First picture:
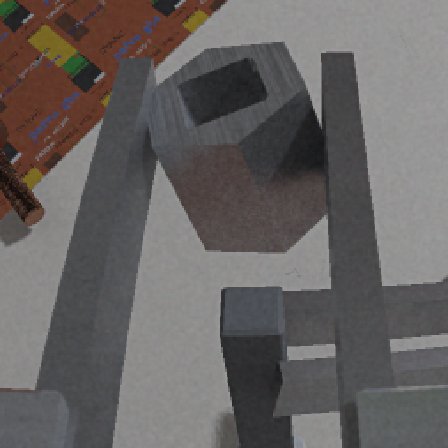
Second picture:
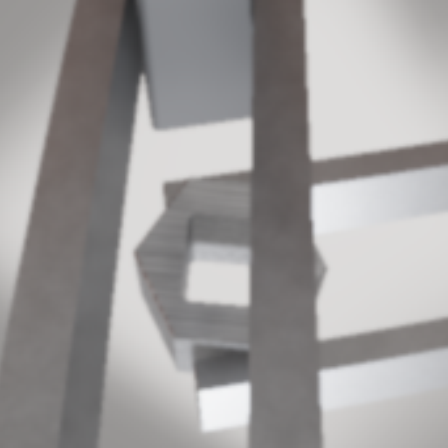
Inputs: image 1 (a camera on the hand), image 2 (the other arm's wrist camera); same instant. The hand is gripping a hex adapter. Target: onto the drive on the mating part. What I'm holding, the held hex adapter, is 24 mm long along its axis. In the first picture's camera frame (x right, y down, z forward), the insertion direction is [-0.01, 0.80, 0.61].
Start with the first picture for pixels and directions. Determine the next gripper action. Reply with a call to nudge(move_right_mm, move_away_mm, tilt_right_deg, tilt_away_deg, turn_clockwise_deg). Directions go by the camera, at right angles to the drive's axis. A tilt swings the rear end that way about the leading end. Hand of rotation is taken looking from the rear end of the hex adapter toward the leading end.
nudge(-4.7, 3.1, 14, -1, 14)
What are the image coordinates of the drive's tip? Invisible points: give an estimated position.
(251, 308)
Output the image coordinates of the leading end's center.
(266, 199)
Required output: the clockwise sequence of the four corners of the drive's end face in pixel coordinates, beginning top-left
(225, 288), (277, 287), (278, 328), (223, 329)
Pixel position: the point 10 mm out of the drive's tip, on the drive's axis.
(247, 276)
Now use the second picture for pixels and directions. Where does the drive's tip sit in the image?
(197, 89)
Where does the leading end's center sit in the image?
(230, 259)
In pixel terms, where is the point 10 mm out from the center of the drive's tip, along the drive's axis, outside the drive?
(200, 138)
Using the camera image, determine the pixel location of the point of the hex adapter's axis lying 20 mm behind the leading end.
(227, 296)
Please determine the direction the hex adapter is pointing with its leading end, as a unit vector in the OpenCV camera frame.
[0.11, -0.46, -0.88]
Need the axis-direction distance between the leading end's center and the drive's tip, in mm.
33.0 mm
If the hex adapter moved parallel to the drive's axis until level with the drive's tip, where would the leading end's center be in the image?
(225, 117)
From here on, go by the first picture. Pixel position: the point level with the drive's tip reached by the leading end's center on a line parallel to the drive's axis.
(275, 318)
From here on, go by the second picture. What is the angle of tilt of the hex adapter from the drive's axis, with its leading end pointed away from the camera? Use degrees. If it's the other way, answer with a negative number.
-14.2
